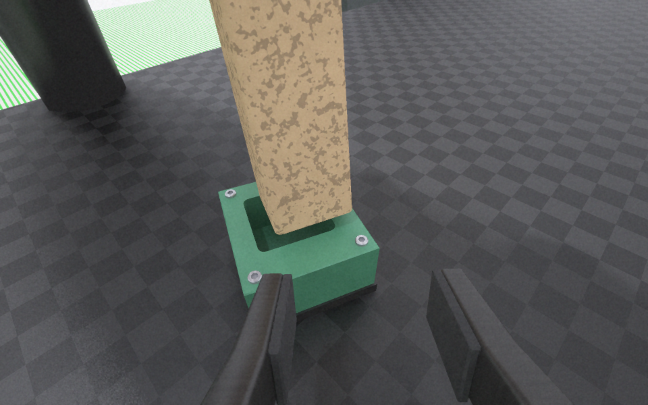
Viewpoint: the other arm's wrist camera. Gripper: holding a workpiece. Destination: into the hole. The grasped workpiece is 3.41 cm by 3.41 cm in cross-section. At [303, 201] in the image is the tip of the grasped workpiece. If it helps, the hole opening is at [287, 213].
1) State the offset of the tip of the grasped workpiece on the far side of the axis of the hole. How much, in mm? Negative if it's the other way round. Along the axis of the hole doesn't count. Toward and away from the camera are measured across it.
+1.7
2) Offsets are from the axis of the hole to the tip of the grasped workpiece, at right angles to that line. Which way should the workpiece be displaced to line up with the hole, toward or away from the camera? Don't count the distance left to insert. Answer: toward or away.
toward
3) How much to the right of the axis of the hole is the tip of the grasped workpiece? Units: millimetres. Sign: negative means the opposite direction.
+7.8
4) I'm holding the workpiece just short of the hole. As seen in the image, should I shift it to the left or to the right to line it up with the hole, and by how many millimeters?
To the left, 7.8 mm
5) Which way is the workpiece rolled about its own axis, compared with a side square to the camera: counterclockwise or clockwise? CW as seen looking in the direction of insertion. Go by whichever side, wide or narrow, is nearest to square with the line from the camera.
Counterclockwise
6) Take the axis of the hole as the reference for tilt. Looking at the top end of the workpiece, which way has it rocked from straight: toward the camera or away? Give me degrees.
Away from the camera, 8.0°
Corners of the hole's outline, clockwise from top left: [242, 200], [309, 181], [337, 228], [259, 253]
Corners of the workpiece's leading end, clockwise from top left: [258, 193], [324, 174], [354, 210], [276, 236]
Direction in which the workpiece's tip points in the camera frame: [0.09, 0.81, 0.58]
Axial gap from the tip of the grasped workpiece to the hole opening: 4.7 mm
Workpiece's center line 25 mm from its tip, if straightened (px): [299, 155]
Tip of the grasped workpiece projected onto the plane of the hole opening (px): [304, 209]
